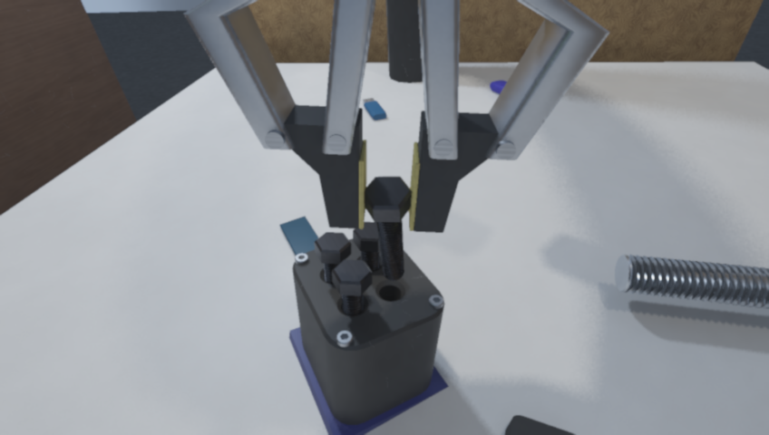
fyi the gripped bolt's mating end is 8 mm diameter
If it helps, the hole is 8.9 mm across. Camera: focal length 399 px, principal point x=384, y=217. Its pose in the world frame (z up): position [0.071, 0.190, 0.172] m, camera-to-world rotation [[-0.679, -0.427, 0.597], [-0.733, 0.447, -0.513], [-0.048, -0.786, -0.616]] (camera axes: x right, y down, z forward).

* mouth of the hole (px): x=390, y=290
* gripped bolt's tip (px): x=393, y=271
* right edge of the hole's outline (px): x=401, y=291
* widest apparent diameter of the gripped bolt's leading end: 21 px
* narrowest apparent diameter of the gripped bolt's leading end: 18 px
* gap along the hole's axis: 14.7 mm
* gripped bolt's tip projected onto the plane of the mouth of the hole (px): x=391, y=299
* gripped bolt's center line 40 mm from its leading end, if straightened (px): x=399, y=175
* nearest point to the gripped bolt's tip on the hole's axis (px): x=392, y=262
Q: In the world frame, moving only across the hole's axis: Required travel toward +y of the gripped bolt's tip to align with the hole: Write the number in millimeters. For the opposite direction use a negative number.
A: -3.0
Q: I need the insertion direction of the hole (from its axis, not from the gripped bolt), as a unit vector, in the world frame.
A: [0.02, 0.09, -1.00]
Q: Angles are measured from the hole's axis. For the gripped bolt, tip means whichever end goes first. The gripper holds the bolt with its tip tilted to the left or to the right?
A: The tip is tilted to the right.
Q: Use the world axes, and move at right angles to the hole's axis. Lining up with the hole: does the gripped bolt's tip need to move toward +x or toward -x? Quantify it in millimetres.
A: +x, 3.9 mm
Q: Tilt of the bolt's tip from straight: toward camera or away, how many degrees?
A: Away, 16°
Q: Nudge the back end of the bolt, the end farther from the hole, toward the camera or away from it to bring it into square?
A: Away from it
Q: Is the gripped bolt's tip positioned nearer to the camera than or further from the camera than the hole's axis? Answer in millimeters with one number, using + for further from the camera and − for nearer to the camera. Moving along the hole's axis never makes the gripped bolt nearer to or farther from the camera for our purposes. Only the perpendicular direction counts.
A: -4.8
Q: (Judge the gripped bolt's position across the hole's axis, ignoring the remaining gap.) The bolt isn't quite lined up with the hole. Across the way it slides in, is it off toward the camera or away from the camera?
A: toward
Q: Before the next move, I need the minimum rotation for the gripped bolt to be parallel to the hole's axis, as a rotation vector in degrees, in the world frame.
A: [15, 8, 1]
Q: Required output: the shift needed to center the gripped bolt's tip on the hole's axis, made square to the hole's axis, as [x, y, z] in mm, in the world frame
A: [3.9, -3.0, -0.2]
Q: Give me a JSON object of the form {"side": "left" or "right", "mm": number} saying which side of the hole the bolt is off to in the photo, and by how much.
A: {"side": "right", "mm": 0.8}
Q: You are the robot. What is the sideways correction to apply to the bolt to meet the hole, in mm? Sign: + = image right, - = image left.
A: -0.8 mm
